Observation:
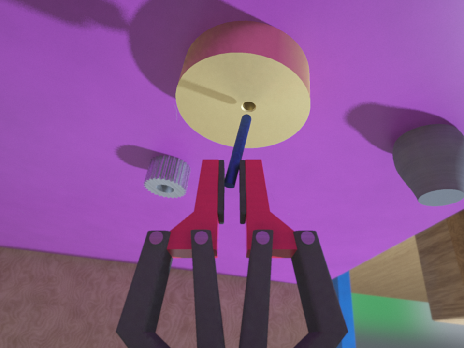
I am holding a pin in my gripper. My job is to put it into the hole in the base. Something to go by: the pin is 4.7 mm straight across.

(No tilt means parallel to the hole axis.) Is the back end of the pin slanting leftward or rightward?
It slants leftward.

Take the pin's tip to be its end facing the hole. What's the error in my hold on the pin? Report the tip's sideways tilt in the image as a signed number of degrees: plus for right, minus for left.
7°

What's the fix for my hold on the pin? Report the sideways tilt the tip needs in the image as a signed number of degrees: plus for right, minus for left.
-7°
